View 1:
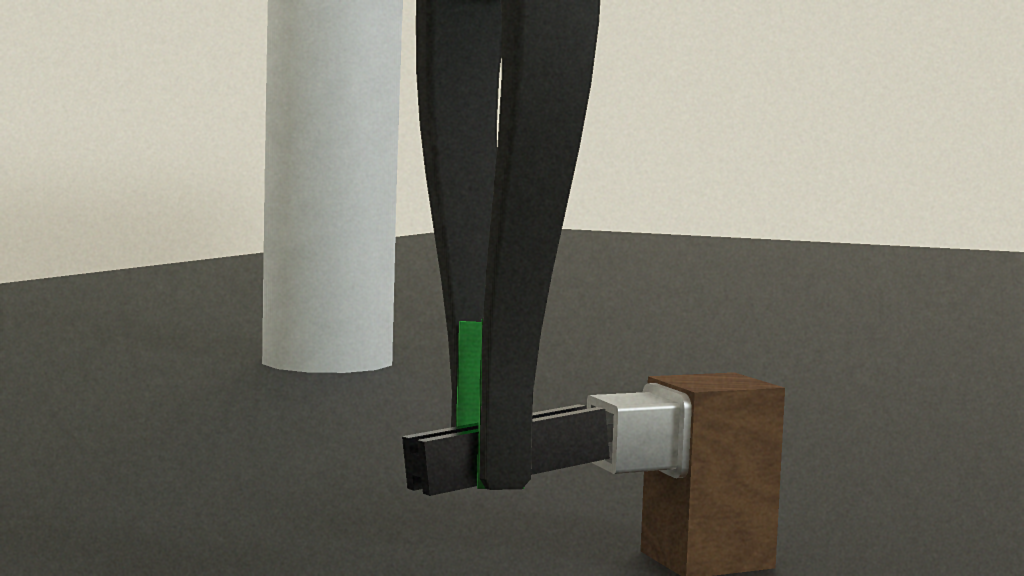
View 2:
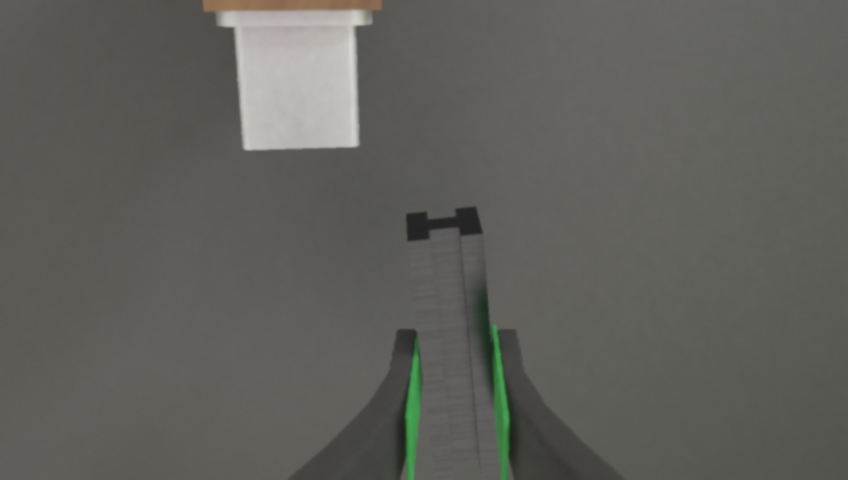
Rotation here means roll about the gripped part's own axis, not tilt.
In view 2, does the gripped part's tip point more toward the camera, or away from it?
Toward
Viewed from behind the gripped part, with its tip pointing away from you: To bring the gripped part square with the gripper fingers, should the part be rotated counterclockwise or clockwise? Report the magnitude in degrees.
4.1° counterclockwise
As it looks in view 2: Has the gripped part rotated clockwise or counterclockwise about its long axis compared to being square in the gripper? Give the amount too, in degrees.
4.1° counterclockwise
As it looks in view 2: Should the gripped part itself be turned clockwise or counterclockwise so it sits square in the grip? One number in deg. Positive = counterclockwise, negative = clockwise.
-4.1
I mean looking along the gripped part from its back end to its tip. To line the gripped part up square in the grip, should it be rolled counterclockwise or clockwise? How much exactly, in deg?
4.1° counterclockwise
